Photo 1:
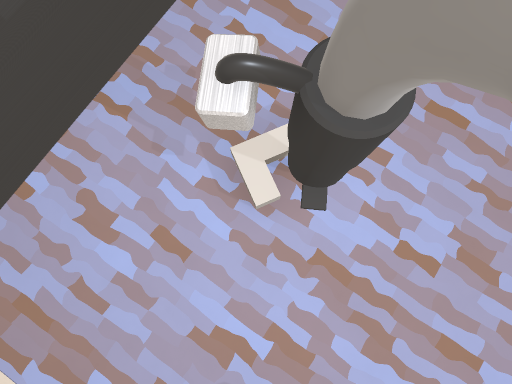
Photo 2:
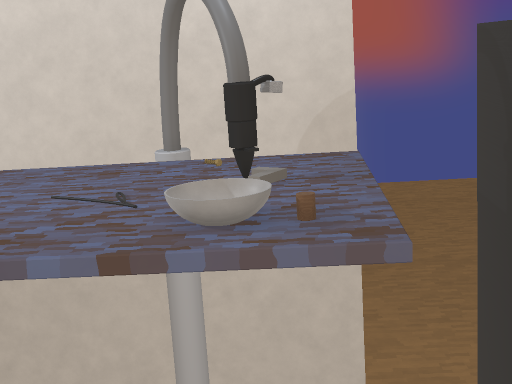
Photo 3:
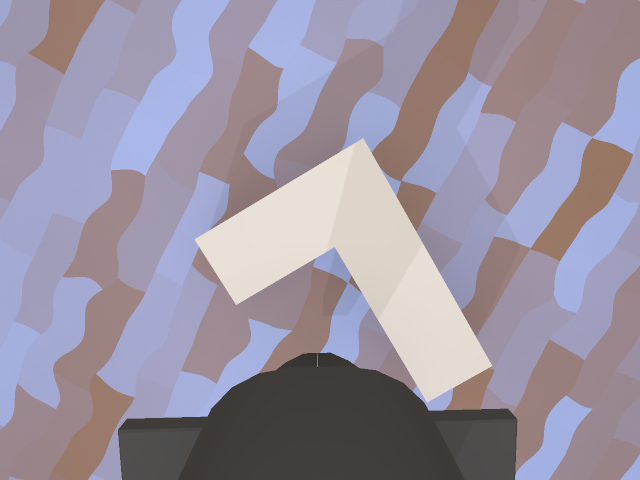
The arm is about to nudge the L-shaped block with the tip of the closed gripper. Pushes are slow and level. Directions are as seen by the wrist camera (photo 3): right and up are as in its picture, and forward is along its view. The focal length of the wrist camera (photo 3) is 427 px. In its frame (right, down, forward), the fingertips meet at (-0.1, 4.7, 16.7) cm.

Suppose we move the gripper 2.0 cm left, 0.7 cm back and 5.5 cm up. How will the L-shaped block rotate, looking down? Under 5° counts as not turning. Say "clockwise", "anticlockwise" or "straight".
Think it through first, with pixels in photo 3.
The push goes from (317, 360) to (263, 219).
In photo 3, it goes mostly up.
The center of mass is at (354, 261).
The push's line passes left of the center of mass.
Pushing up, left of the center of mass, turns it clockwise.
Answer: clockwise

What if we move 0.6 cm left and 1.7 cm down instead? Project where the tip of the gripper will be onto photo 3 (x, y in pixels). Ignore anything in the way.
(302, 405)

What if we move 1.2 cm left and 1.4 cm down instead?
(285, 396)

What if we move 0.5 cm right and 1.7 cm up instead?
(329, 317)
